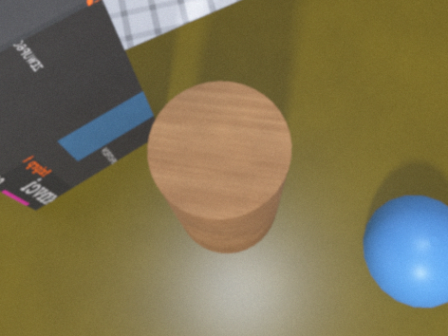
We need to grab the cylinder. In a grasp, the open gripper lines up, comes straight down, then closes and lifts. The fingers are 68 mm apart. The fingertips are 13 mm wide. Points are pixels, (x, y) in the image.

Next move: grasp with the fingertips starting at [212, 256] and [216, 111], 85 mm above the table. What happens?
A finger hits the cylinder on the way in.
